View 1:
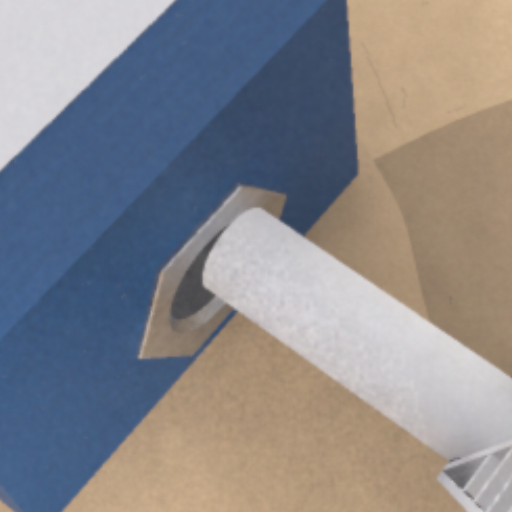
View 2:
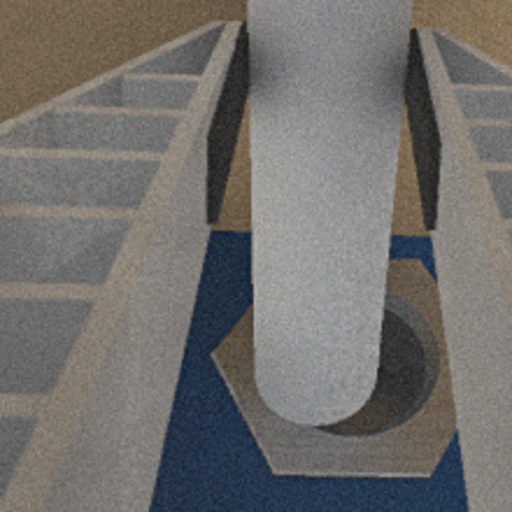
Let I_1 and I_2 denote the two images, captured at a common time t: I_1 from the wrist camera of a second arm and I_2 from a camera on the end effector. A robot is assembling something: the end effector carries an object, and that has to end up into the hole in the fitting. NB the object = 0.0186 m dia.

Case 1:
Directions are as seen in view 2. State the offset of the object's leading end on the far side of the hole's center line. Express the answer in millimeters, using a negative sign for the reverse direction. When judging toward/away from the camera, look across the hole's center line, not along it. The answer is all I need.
-2.6
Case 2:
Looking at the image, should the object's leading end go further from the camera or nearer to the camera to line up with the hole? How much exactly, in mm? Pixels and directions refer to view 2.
2.6 mm further
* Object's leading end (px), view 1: (234, 248)
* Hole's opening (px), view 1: (216, 275)
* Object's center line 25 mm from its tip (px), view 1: (336, 319)
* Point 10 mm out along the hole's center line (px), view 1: (255, 303)
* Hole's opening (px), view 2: (353, 356)
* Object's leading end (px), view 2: (316, 368)
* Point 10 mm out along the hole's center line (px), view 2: (356, 316)
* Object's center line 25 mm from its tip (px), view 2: (320, 264)
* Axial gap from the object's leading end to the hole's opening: 0.2 mm
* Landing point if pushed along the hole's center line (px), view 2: (316, 369)
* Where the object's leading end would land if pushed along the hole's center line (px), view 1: (233, 248)
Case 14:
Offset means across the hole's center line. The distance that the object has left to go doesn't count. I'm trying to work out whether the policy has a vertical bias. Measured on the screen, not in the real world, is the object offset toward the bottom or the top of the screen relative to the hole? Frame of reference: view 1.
Top
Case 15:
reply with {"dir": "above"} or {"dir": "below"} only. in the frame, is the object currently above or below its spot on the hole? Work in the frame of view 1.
{"dir": "above"}
